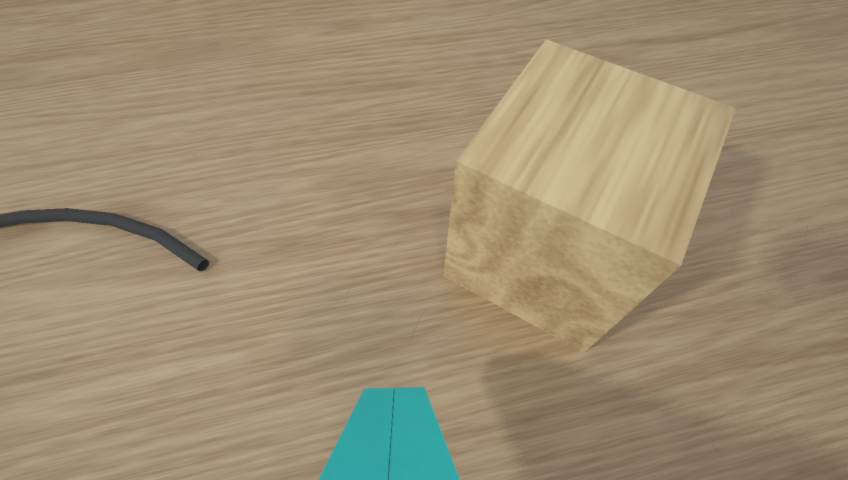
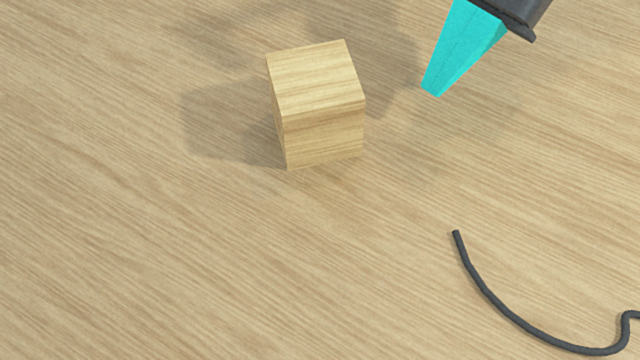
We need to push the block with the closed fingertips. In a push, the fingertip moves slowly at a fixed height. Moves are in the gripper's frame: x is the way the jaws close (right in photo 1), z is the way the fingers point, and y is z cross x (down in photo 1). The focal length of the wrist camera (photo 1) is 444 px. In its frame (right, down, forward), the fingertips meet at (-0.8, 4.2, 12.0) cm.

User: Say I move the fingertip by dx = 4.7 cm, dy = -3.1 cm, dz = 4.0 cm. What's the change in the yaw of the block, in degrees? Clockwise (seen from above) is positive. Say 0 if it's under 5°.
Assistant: 0
